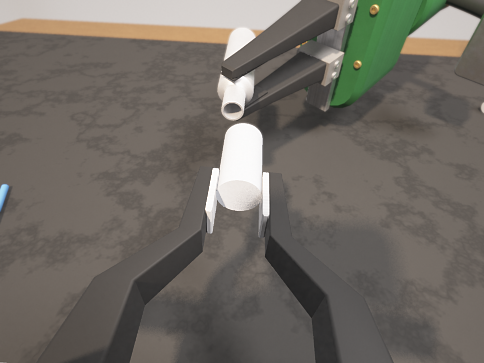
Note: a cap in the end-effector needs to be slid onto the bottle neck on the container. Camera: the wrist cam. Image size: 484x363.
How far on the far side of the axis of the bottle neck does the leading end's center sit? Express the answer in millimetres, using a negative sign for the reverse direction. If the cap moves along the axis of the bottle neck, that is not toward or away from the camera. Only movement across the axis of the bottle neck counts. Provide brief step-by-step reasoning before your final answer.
Leading end at (243, 138), bottle neck at (232, 111)
Gap along the axis ≈ 25.7 mm
Pushed straight on, it lands at (246, 104)
Its miss has a component of 8.9 px towards the camera
Scale that way ≈ 1.93 px/mm
Offset = 8.9 / 1.93 = 4.6 mm
Answer: -4.6
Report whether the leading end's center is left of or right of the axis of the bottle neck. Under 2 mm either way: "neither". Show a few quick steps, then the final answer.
Leading end at (243, 138), bottle neck at (232, 111)
Gap along the axis ≈ 25.7 mm
Pushed straight on, it lands at (246, 104)
Its miss has a component of 13.2 px right
Scale that way ≈ 2.21 px/mm
Offset = 13.2 / 2.21 = 6.0 mm
Answer: Right
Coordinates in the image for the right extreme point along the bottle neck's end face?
(243, 112)
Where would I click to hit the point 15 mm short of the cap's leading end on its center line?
(241, 164)
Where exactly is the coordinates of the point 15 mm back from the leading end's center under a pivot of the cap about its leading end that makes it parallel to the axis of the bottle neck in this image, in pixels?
(241, 164)
